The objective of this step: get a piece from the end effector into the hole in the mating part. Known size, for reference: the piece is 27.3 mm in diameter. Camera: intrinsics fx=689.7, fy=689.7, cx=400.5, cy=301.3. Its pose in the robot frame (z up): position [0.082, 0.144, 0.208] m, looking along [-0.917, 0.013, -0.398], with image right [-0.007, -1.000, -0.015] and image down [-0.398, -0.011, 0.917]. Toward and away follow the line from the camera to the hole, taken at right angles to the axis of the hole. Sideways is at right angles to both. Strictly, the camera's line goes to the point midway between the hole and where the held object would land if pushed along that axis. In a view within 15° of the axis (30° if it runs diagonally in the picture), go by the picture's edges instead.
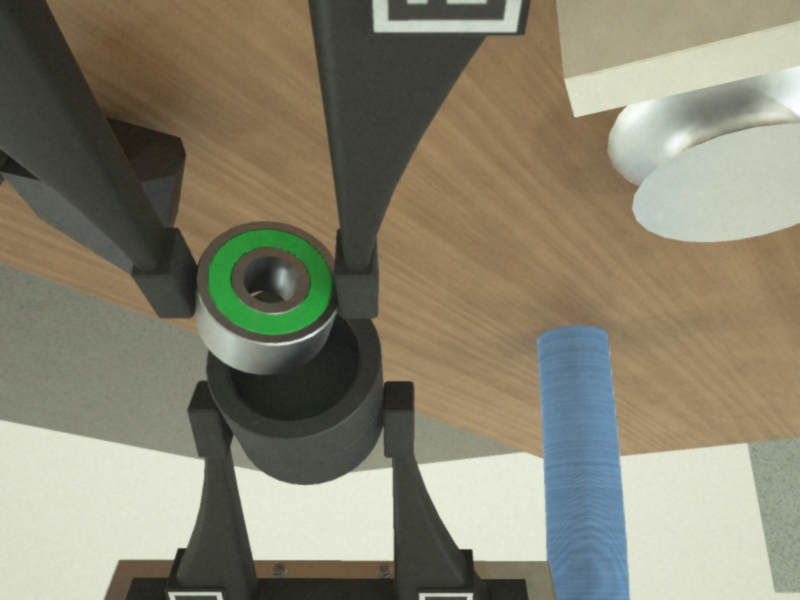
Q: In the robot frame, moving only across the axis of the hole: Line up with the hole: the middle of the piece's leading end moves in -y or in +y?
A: -y
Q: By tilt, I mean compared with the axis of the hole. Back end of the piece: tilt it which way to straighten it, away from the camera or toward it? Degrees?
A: Away from the camera, 6°
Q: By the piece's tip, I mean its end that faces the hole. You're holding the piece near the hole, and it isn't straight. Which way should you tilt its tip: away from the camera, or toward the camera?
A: toward
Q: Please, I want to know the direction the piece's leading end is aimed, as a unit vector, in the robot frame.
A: [-0.96, 0.25, 0.12]
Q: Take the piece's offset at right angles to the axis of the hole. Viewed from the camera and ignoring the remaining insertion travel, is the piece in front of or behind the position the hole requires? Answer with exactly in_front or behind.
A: behind
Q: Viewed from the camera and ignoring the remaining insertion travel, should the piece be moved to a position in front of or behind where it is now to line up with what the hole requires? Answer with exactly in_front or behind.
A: in_front
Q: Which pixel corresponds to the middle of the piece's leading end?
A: (265, 313)
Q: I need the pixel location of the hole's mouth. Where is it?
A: (294, 356)
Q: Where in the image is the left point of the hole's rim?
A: (230, 377)
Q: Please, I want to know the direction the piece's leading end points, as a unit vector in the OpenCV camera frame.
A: [-0.25, 0.49, 0.84]
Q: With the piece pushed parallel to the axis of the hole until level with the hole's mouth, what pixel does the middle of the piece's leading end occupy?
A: (274, 340)
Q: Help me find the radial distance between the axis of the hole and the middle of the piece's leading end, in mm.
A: 6.0
